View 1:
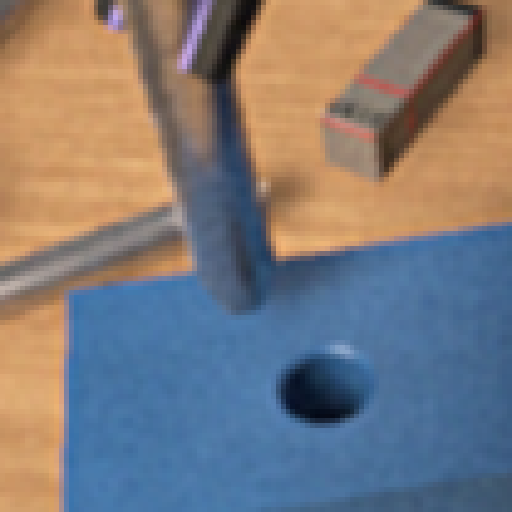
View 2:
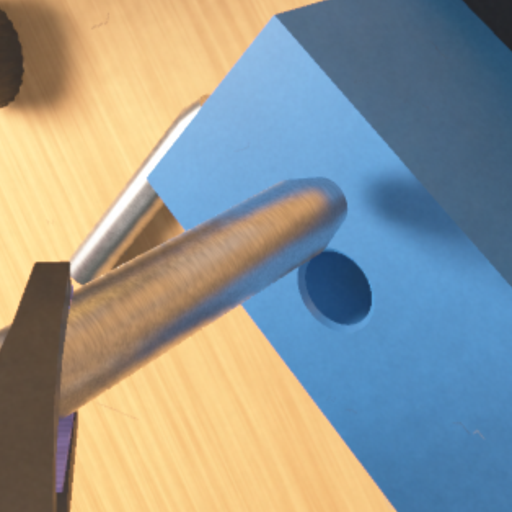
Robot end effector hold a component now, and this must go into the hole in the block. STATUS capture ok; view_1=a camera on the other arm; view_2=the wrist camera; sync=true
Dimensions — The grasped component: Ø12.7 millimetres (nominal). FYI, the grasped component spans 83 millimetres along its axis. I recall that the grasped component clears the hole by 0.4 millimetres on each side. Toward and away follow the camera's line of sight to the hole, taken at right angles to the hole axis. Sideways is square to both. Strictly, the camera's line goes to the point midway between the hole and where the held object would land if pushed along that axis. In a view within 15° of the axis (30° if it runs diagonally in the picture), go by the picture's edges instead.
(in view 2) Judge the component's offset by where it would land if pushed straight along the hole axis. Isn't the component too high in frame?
Yes
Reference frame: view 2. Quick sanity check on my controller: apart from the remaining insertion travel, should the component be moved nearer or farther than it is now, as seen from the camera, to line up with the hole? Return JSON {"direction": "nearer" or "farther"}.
{"direction": "farther"}
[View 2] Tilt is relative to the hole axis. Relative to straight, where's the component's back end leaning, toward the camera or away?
It's leaning away from the camera.
